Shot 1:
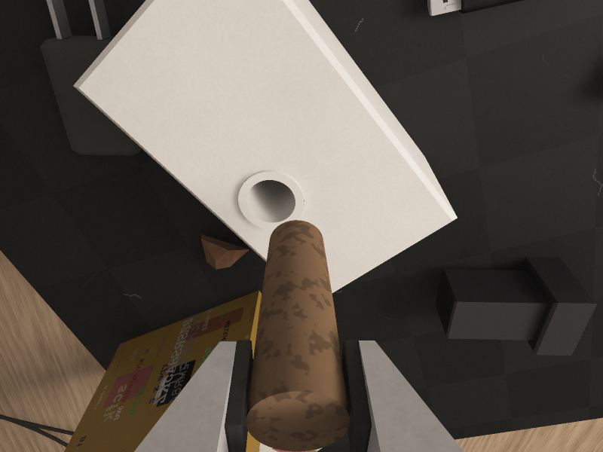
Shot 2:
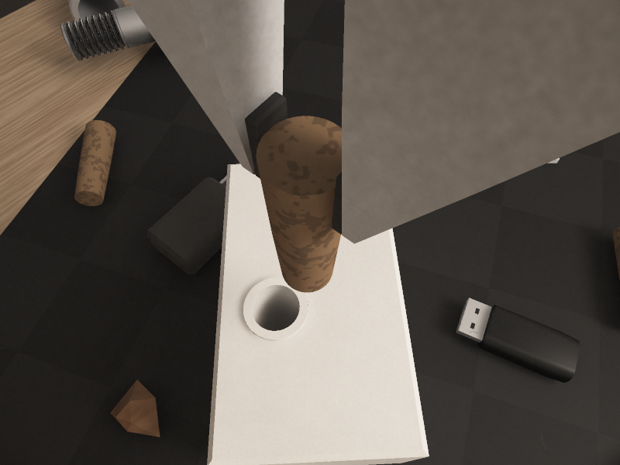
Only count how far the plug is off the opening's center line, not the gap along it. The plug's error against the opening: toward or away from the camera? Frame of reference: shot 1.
Toward

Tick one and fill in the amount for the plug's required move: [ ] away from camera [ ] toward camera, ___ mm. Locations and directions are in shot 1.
Away from camera, 6.5 mm

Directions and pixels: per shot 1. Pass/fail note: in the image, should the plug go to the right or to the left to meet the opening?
To the left

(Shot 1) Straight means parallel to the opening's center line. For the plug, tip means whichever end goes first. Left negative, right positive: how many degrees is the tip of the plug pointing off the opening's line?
-3°

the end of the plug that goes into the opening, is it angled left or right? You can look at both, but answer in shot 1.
left
